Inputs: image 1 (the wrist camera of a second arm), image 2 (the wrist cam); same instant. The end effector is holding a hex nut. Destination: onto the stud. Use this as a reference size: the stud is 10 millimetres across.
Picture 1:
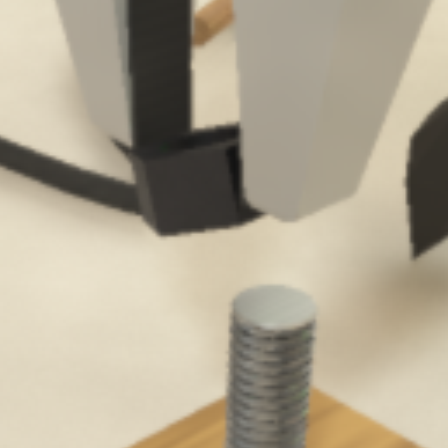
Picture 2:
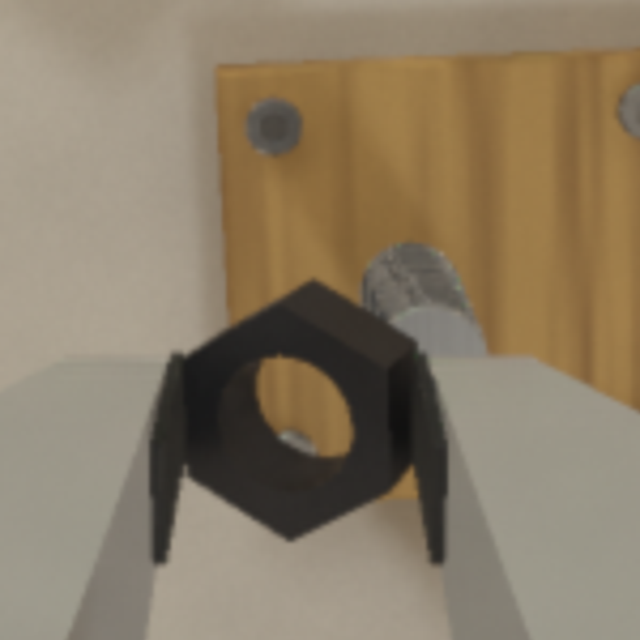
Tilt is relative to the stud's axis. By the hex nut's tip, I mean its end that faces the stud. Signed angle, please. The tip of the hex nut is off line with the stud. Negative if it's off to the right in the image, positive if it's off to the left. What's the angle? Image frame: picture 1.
-13.5°
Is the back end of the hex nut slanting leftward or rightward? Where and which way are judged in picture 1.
It slants leftward.
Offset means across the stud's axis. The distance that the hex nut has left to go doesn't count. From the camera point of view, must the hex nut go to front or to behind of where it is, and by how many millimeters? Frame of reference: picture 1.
To front, 6 mm
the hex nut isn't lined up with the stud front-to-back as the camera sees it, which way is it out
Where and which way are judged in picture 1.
back, away from the camera
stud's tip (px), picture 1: (274, 304)
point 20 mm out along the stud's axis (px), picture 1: (286, 134)
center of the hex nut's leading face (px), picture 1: (219, 213)
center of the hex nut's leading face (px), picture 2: (320, 392)
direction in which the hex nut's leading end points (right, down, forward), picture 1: [0.22, 0.91, 0.35]
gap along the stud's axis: 8 mm
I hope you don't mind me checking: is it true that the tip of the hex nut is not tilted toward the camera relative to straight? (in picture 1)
No
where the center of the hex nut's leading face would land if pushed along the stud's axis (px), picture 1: (217, 274)
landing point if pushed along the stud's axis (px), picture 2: (318, 365)
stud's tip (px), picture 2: (430, 362)
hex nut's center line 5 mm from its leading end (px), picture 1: (211, 170)
